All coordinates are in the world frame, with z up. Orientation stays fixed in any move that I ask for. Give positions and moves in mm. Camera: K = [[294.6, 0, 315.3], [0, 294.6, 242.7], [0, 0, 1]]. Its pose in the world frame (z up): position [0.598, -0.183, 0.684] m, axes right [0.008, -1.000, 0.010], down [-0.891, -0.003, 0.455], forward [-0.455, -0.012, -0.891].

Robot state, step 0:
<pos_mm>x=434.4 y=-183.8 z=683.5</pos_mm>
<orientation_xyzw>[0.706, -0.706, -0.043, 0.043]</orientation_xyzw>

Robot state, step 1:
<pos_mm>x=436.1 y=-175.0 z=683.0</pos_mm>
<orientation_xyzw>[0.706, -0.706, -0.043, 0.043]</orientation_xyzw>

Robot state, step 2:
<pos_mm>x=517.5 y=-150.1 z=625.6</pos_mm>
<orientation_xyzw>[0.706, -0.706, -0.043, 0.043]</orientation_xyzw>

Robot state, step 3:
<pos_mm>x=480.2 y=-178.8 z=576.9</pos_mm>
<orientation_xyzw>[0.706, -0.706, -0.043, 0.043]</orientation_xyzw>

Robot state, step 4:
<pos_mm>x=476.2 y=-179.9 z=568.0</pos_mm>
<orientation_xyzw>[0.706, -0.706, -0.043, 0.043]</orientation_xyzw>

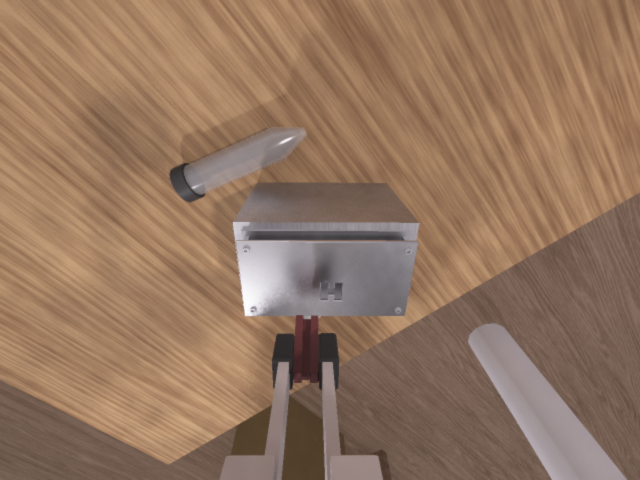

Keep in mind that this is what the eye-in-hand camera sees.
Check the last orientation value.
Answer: [0.706, -0.706, -0.043, 0.043]
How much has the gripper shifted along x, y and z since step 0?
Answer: x=41.8 y=3.9 z=-115.5
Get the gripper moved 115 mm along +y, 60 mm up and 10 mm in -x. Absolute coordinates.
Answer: x=466.2 y=-64.9 z=628.0
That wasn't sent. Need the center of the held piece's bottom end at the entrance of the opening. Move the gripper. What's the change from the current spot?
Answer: x=8.1 y=-14.7 z=-16.4
